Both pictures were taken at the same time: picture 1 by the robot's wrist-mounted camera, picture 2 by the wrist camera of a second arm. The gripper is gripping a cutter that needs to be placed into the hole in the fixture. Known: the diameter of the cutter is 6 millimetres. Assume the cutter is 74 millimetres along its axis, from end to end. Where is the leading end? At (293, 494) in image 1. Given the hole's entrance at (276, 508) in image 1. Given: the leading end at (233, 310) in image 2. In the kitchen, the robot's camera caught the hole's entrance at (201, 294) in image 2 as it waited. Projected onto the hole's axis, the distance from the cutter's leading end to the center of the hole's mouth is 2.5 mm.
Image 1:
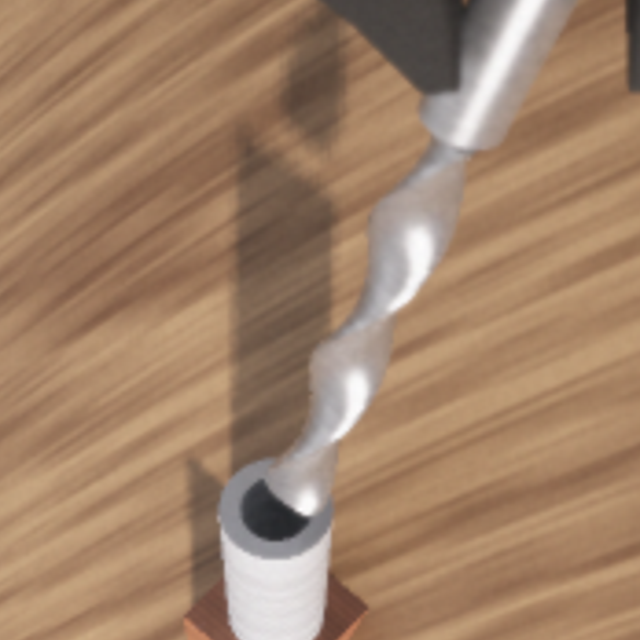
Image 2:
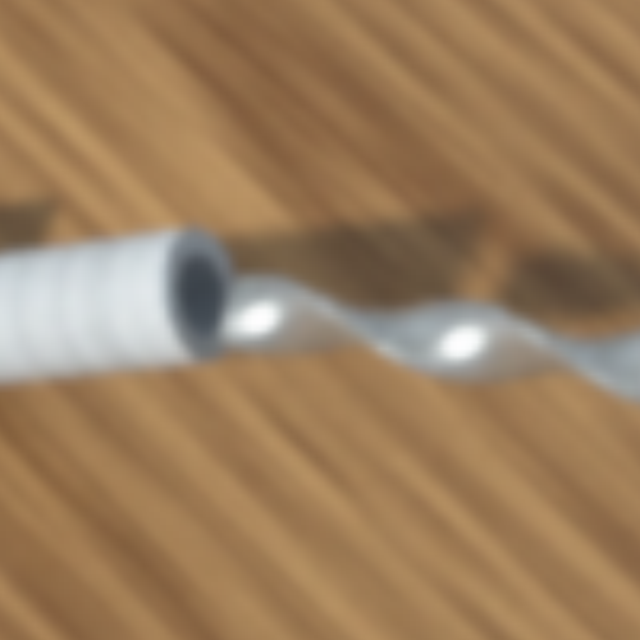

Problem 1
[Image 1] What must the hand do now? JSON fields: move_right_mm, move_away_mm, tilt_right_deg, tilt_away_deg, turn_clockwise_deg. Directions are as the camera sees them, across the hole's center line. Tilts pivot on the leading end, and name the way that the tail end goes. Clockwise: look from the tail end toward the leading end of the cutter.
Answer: {"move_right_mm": -1.4, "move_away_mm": -0.1, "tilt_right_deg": -13, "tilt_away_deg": -12, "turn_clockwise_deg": 0}
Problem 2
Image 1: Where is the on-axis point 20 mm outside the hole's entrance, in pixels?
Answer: (277, 393)
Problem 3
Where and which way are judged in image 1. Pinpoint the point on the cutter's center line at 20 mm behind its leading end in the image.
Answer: (360, 338)
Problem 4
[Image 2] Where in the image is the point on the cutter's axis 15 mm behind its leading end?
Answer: (431, 336)
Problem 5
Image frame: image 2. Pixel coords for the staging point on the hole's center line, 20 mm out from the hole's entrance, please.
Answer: (441, 265)
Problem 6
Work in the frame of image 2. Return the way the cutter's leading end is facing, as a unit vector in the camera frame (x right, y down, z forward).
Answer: [-0.86, -0.10, 0.50]
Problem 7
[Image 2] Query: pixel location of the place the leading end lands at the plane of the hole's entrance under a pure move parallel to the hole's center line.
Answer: (204, 313)
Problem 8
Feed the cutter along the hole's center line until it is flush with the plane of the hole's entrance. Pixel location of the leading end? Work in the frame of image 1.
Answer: (292, 507)
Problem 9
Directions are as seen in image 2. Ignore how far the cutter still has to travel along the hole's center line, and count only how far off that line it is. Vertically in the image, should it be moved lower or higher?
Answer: Higher
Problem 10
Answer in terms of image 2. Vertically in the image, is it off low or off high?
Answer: Low
